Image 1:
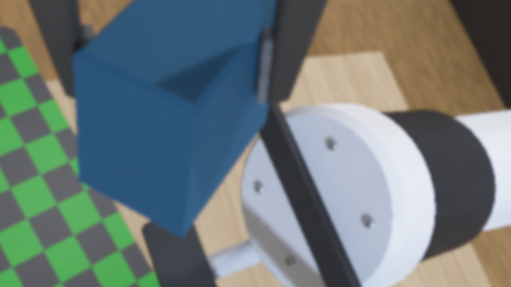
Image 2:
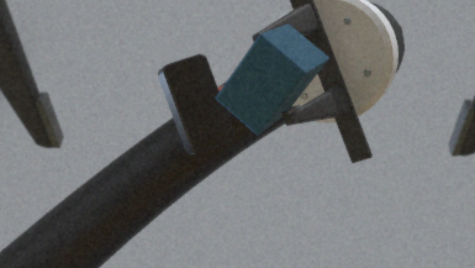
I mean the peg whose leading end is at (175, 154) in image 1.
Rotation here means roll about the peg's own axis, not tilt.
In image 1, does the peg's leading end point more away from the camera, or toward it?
Away
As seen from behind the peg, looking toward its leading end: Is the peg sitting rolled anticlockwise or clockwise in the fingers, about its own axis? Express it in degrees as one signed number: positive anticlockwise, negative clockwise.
-29
